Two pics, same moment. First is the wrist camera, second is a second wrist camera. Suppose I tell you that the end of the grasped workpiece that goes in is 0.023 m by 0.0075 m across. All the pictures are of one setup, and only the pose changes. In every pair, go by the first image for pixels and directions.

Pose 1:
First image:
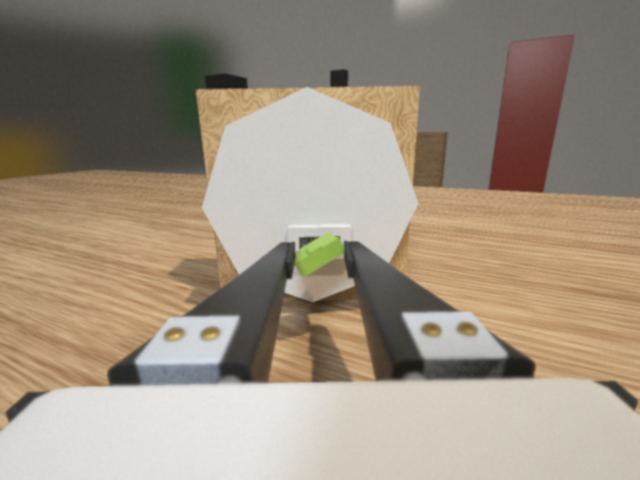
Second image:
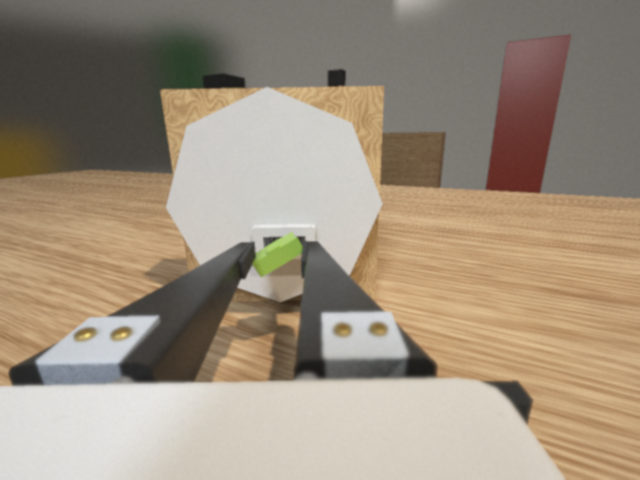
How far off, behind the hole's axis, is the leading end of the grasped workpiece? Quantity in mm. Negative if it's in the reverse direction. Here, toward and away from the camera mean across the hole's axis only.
-0.8
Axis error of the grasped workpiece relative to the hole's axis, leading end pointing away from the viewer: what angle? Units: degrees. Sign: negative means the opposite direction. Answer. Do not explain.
6
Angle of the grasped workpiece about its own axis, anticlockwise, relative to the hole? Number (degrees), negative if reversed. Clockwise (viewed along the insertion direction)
28
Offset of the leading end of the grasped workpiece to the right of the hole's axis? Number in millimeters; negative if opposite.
-3.0
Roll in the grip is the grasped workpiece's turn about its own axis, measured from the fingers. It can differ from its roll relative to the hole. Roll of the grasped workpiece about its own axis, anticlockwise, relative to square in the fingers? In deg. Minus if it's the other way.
28

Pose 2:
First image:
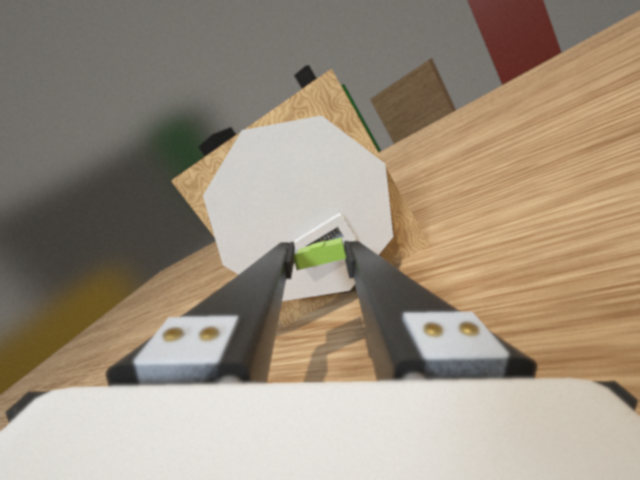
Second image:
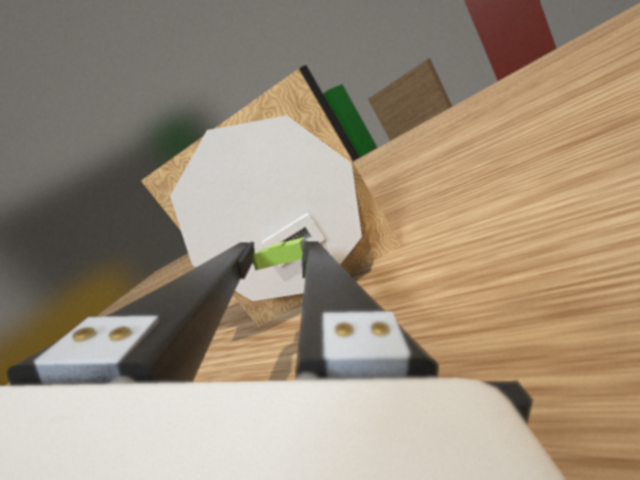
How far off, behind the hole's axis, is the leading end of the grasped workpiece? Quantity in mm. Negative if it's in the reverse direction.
-5.3
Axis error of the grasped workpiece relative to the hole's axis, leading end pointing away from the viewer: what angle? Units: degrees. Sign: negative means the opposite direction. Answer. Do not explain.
10
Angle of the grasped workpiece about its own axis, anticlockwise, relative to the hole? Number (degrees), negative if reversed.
-17
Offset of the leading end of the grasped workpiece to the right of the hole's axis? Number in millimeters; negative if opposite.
-1.5
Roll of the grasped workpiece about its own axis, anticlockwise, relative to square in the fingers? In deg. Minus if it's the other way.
14
